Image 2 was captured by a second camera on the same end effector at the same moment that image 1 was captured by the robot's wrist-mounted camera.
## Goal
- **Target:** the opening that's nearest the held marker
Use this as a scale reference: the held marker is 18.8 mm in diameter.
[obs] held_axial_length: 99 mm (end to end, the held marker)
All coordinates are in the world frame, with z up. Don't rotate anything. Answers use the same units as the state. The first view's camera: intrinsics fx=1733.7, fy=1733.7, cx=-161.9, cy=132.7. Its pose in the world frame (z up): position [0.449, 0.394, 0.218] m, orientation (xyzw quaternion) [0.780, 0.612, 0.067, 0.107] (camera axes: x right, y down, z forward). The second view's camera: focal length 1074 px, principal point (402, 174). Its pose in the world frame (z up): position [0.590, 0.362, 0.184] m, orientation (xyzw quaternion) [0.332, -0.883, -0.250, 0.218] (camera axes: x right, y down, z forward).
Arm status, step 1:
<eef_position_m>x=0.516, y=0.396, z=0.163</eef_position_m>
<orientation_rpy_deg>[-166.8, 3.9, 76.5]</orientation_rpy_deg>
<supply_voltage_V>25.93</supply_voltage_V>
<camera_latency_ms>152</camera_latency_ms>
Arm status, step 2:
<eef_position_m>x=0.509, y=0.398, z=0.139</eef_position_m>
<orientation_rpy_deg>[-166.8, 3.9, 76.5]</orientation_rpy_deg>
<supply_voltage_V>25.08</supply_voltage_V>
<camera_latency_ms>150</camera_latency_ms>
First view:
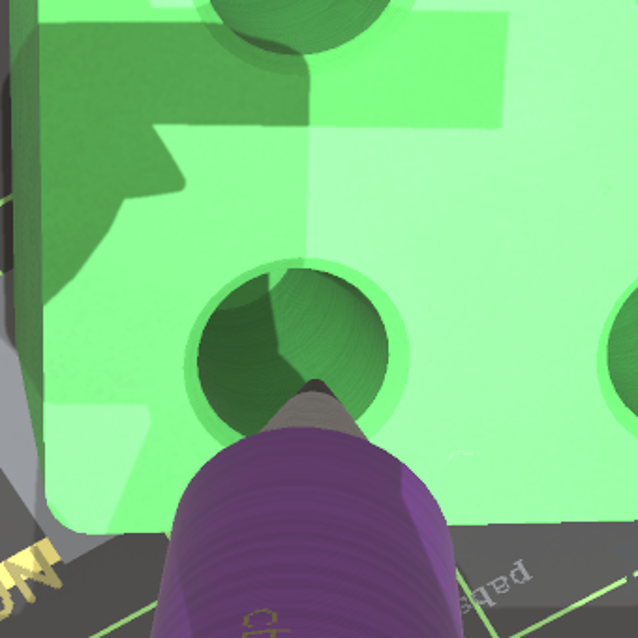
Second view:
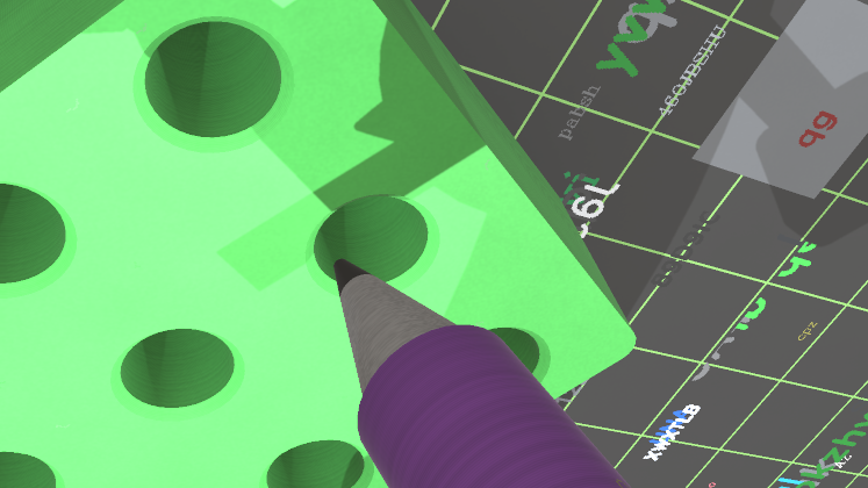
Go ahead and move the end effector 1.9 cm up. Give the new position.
x=0.509, y=0.398, z=0.158

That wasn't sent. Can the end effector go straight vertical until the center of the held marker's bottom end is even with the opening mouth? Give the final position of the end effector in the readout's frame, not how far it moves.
x=0.509, y=0.398, z=0.103
